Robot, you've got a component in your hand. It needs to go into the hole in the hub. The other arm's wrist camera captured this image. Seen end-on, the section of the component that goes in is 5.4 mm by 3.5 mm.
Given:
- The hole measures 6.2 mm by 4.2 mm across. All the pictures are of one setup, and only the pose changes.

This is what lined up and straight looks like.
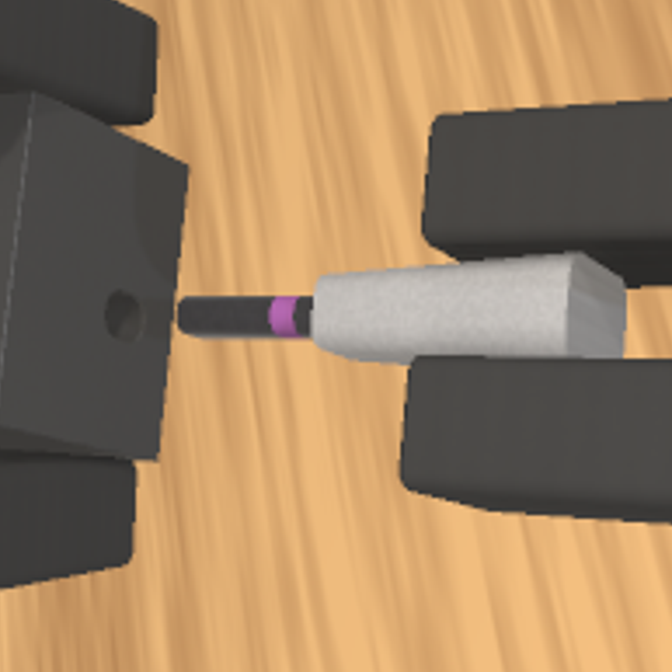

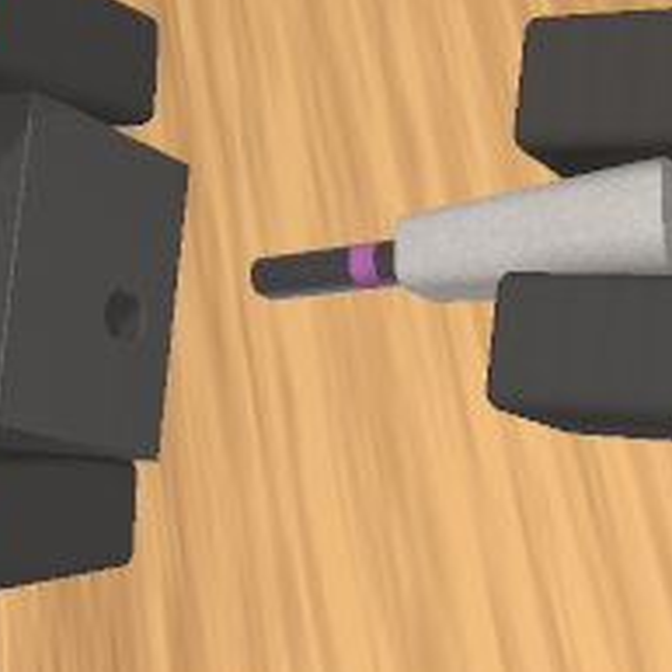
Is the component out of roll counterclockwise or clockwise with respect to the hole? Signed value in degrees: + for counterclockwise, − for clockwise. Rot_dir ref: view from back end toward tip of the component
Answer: 1
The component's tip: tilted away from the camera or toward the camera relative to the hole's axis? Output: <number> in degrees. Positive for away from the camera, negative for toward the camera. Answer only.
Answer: -1
